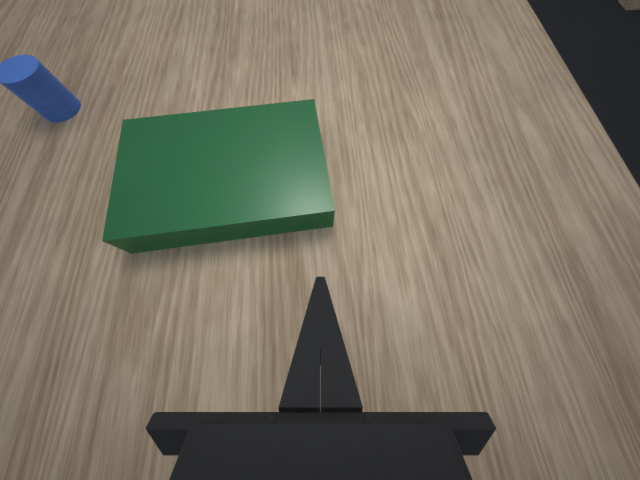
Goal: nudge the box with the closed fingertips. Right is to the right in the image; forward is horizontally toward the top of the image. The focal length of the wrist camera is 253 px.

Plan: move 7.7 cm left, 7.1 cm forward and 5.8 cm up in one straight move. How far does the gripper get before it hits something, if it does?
All the way
